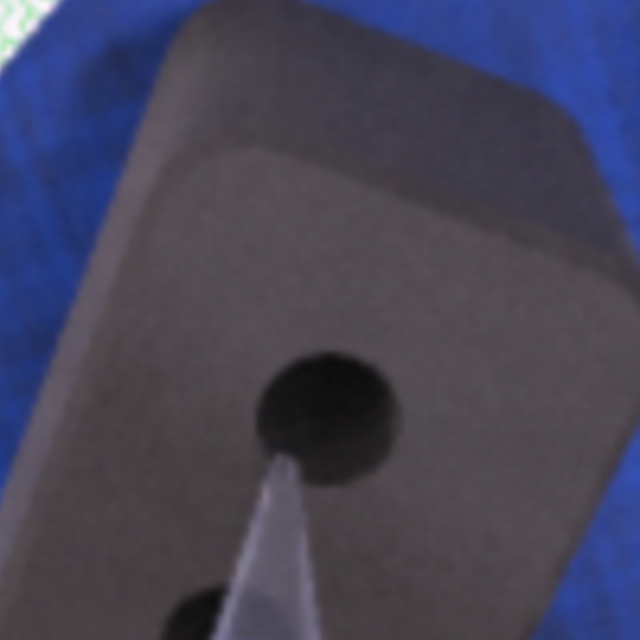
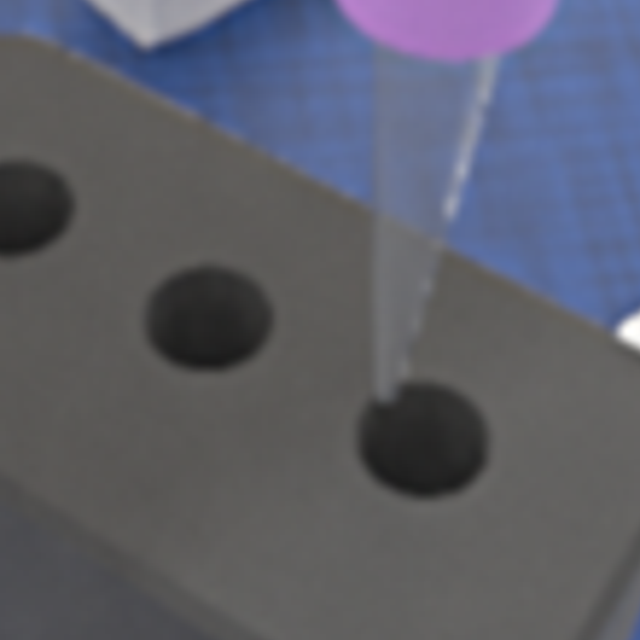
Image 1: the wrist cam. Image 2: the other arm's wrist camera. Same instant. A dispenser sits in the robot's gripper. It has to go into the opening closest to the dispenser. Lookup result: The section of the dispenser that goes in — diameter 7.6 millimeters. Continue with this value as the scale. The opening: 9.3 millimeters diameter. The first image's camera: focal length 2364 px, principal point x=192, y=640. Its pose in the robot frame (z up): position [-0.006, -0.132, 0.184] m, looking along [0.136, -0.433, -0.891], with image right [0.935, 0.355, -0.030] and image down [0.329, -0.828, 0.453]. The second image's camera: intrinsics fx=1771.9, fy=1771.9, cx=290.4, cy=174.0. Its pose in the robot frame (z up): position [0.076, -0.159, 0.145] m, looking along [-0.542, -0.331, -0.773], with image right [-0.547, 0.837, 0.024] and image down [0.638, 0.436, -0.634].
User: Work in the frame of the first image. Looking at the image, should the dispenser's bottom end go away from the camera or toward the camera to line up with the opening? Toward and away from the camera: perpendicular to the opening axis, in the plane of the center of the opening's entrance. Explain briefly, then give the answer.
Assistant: The first image: leading end at x=284, y=465, opening at x=328, y=420
The second image: leading end at x=386, y=392, opening at x=422, y=438
Let g be the gap along the axis, d the offset away from the first image's camera, and s the offset to the right in the first image
s ≈ -2.9 mm
In the first image it looks 2.7 mm out along the axis: 0.37 g + 0.93 d + 0.02 s = 2.7
In the second image it looks 2.7 mm out along the axis: 0.52 g - 0.02 d - 0.85 s = 2.7
Solving: g = 0.6 mm, d = 2.7 mm
Answer: Toward
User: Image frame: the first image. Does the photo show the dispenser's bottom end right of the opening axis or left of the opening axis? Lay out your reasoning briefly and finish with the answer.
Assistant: Leading end at x=284, y=465, opening at x=328, y=420
Gap along the axis ≈ 0.4 mm
Pushed straight in, it lands at x=284, y=463
Its miss has a component of 45.1 px left
Scale that way ≈ 15.51 px/mm
Offset = 45.1 / 15.51 = 2.9 mm
Answer: Left
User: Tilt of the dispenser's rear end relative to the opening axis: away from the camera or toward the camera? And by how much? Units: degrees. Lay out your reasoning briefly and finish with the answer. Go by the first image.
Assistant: If it were straight, the dispenser would be seen about 23° from end-on
It's seen about 22° from end-on
Its rear end leans 23 - 22 = 1° toward the camera, so its leading end points away from the camera
Answer: Toward, 1°
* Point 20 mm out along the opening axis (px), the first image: x=335, y=551
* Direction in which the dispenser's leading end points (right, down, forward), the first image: [0.07, -0.45, 0.89]
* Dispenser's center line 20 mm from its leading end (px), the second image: x=413, y=202
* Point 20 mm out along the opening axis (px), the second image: x=450, y=261
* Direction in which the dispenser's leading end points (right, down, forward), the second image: [-0.04, 0.66, 0.75]
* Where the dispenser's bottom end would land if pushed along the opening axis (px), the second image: x=386, y=396
